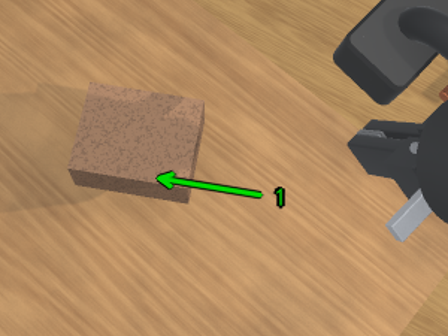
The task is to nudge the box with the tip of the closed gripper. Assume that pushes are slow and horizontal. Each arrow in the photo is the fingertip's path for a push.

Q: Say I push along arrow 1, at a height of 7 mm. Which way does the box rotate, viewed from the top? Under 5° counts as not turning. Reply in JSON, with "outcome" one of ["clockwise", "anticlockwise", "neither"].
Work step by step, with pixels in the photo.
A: The push goes from (259, 195) to (159, 178).
In the photo, it goes mostly left.
The center of mass is at (139, 143). Projected to the push's height, it's at (140, 148).
The push's line passes below the center of mass.
Pushing left, below the center of mass, turns it clockwise.
Answer: {"outcome": "clockwise"}
